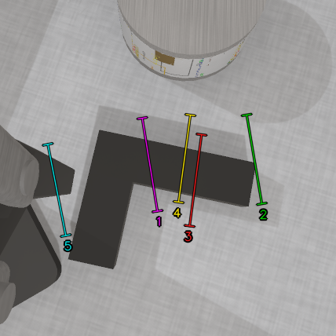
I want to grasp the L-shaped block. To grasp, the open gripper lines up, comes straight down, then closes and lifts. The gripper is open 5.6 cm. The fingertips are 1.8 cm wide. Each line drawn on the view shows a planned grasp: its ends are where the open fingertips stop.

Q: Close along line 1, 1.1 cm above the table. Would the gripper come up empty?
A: No.
